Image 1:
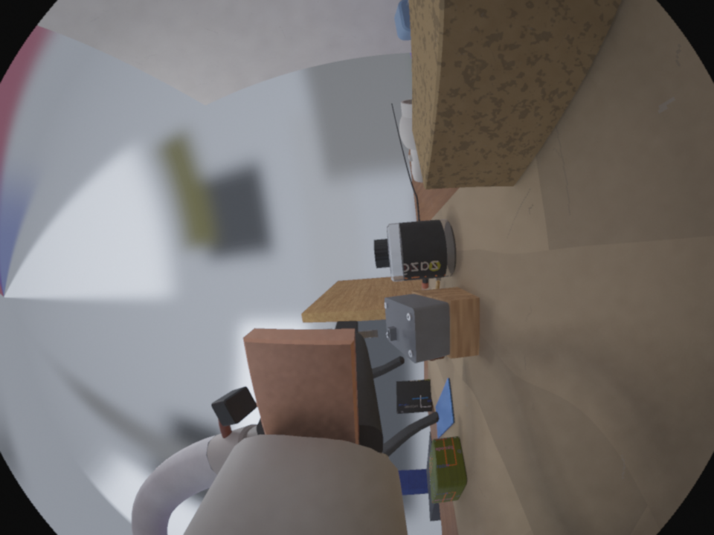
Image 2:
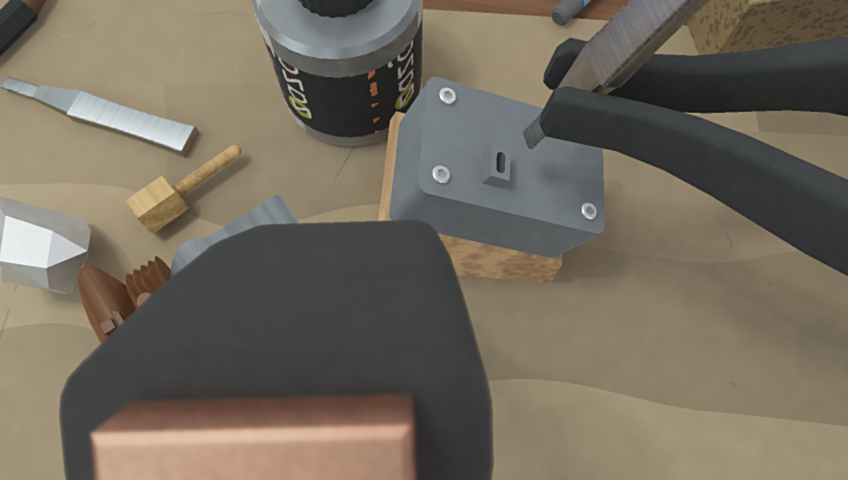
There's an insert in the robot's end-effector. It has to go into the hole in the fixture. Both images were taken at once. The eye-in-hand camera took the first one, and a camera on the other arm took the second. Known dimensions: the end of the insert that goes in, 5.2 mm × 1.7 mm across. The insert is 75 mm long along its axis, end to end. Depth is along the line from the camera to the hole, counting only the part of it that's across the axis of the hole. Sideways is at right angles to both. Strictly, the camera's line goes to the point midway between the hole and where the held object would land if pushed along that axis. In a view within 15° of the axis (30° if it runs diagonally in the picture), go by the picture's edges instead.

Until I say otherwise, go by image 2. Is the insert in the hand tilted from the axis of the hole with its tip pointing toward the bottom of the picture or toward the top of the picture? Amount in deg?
2° down

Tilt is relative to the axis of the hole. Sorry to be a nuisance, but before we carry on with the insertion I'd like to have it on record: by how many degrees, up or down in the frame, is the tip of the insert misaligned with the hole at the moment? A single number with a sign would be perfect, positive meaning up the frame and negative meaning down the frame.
-2°

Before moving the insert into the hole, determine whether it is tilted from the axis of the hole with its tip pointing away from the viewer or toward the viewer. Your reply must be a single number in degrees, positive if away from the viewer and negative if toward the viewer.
-4

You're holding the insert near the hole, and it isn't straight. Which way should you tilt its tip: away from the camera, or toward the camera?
away

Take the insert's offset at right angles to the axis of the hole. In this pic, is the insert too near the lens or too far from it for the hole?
Too far

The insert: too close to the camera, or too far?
Too far

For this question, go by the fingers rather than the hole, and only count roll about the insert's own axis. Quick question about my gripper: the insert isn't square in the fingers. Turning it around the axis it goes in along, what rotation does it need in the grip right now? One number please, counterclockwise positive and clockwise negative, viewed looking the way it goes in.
-24°

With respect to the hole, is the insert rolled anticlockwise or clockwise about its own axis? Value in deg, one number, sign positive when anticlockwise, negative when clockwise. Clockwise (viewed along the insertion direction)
+19

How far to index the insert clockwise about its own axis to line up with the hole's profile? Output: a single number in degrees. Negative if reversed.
+19
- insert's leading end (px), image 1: [377, 333]
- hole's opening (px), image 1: [388, 334]
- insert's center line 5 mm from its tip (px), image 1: [370, 334]
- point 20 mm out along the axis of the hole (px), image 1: [360, 338]
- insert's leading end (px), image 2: [527, 140]
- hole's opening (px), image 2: [500, 162]
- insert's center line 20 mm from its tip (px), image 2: [575, 93]
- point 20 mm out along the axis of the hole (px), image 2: [542, 125]
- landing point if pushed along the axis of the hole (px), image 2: [511, 155]
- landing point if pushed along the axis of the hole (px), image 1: [389, 331]

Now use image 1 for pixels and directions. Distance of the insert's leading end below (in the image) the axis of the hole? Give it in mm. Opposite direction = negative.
-2
